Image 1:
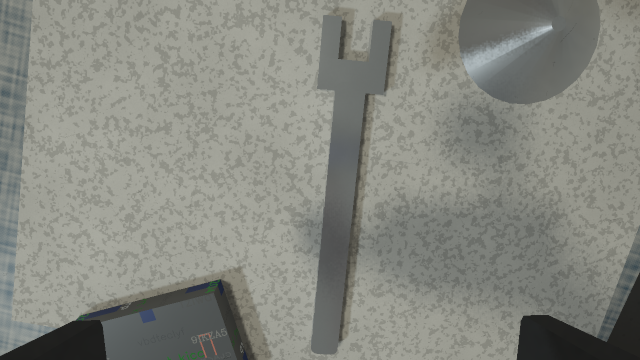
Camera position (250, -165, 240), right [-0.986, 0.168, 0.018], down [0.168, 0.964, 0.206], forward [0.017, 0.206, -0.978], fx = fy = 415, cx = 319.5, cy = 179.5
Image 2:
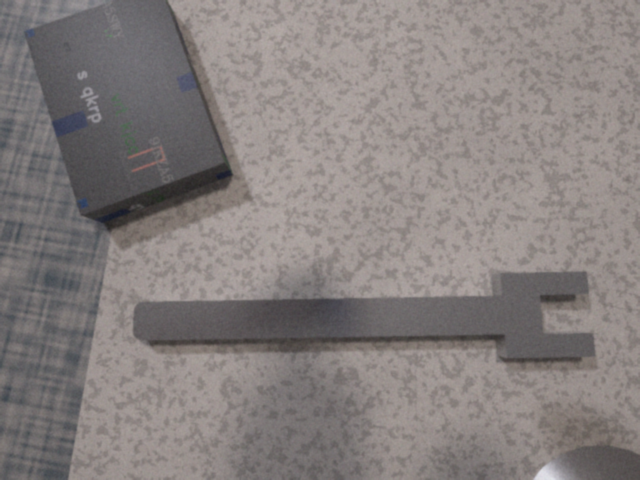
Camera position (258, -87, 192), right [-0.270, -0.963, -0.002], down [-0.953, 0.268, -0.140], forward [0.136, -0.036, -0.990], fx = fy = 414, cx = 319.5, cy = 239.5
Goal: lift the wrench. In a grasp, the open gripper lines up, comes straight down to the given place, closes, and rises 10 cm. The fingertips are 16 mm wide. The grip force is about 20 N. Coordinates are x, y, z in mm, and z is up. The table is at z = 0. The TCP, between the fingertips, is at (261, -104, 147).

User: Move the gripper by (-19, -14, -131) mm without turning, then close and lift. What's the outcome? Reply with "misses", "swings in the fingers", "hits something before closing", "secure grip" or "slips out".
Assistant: misses

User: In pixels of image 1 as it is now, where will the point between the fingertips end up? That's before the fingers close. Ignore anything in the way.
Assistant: (342, 174)
